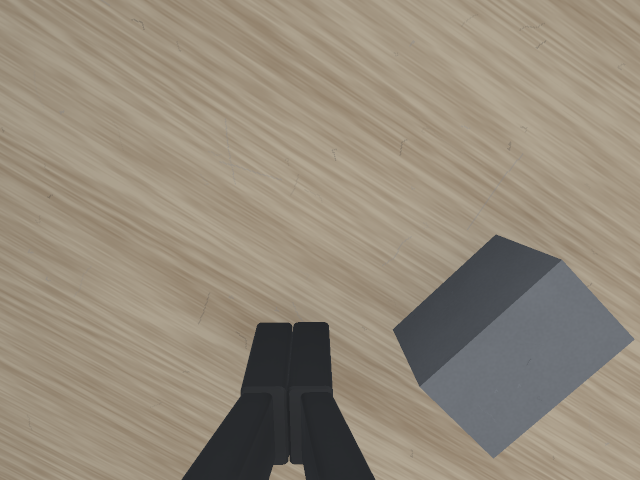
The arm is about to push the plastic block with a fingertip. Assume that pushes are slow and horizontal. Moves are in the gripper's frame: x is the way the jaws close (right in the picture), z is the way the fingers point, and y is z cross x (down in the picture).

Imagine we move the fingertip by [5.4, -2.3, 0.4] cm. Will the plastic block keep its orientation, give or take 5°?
No.
